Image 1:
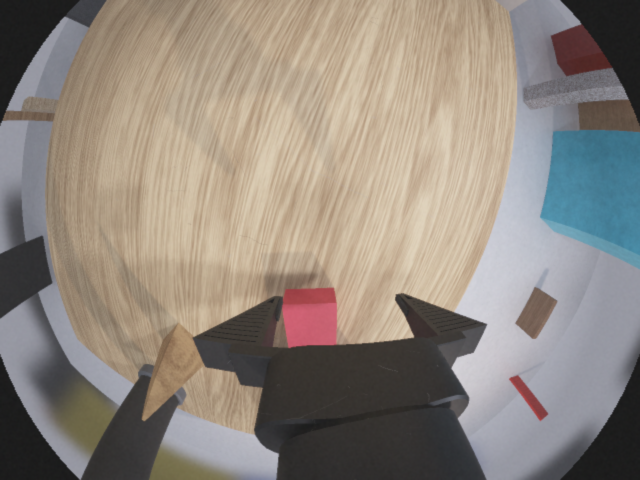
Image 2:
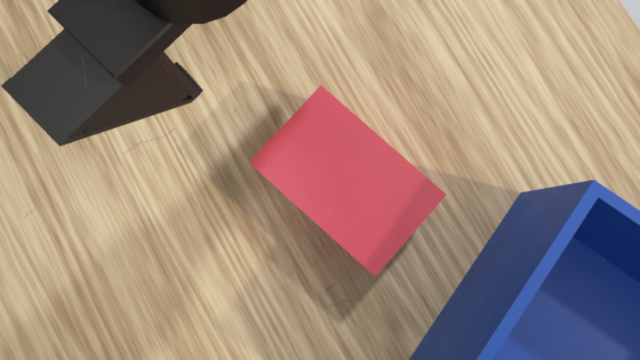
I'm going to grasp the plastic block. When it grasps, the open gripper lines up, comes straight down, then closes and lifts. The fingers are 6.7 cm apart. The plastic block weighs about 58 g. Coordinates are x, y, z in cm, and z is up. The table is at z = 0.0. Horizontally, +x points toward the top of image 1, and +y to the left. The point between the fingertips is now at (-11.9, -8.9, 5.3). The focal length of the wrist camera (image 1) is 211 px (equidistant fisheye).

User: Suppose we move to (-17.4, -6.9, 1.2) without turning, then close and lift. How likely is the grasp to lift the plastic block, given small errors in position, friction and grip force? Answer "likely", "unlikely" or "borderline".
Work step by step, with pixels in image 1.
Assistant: Open fingertips: (272, 326) and (348, 326)
Their height above the table: 1.2 cm
Way in: clear.
The fingers overlap it by 1.2 cm from their tips.
Width at the pads: 4.1 cm
Once gripped, the pads press on it head-on.
Weight: about 58 g
Center of mass: (311, 326), 0.1 cm horizontally from the middle of where it's gripped
The pads can hold that.
Answer: likely

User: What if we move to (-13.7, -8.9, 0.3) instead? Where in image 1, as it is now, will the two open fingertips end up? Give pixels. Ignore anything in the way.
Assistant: (292, 285) and (372, 284)

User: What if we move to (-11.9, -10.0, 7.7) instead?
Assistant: (298, 325) and (427, 317)

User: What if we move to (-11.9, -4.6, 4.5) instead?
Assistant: (221, 289) and (323, 292)

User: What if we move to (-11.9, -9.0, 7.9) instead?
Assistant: (278, 328) and (412, 322)

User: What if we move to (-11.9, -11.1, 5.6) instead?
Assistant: (320, 302) and (427, 295)

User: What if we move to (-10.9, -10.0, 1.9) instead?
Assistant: (303, 261) and (394, 260)

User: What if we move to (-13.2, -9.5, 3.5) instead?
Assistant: (296, 302) and (391, 299)

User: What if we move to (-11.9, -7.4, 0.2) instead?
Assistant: (273, 265) and (356, 265)
